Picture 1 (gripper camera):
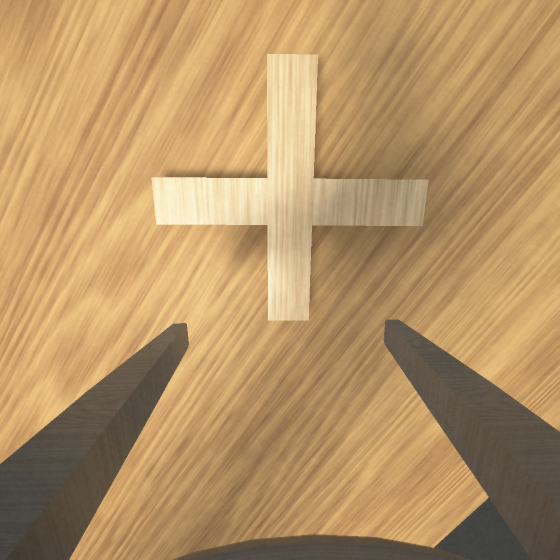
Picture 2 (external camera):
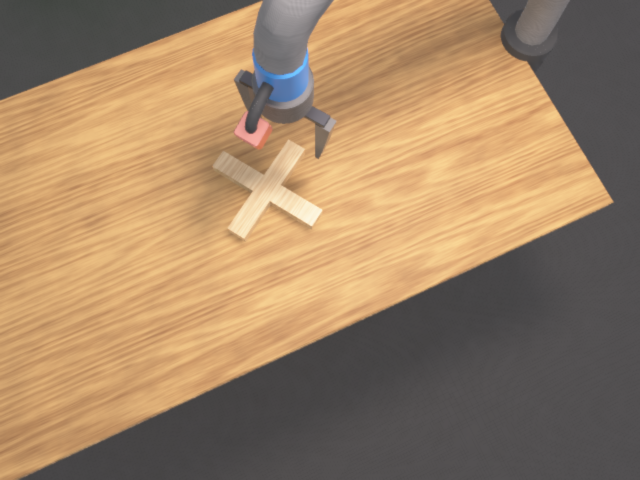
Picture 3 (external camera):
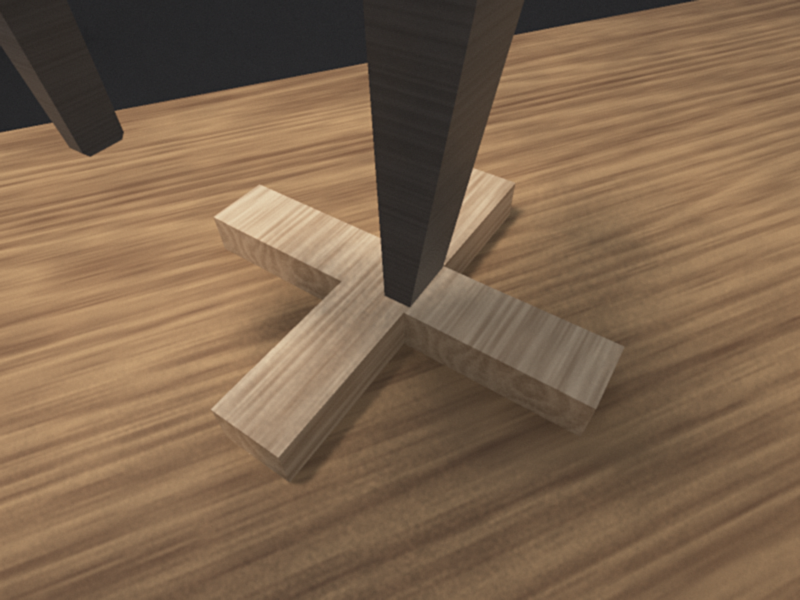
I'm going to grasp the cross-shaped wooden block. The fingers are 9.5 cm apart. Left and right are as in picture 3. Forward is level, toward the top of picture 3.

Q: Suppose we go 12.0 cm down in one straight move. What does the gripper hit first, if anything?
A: The table
